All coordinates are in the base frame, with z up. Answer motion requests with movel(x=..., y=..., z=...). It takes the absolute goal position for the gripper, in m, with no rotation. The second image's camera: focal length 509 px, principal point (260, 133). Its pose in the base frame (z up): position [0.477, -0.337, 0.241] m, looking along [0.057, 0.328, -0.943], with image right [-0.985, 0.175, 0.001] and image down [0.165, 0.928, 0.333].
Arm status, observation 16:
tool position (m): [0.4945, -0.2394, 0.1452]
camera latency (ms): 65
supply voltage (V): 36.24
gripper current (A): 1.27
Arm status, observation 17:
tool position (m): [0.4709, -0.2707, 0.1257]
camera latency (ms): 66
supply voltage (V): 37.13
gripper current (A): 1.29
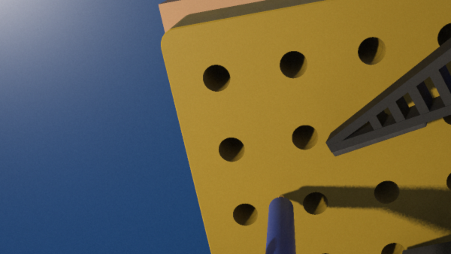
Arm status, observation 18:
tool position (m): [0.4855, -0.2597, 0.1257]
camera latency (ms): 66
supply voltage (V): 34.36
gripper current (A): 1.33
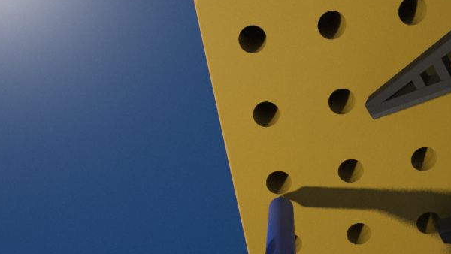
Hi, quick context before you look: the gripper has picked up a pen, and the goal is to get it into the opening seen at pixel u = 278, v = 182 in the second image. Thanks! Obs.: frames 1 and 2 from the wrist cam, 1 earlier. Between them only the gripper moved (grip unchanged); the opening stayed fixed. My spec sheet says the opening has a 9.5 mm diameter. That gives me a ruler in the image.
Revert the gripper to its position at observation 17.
movel(x=0.4709, y=-0.2707, z=0.1257)
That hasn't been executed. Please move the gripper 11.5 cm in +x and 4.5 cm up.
movel(x=0.6005, y=-0.2597, z=0.1707)
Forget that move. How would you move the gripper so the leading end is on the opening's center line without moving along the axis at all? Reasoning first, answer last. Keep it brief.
Now at [0.4855, -0.2597, 0.1257]
Move by [0.0000, -0.0055, 0.0000]
x: 0.4855 + 0.0000 = 0.4855
y: -0.2597 - 0.0055 = -0.2652
z: 0.1257 + 0.0000 = 0.1257
=> movel(x=0.4855, y=-0.2652, z=0.1257)
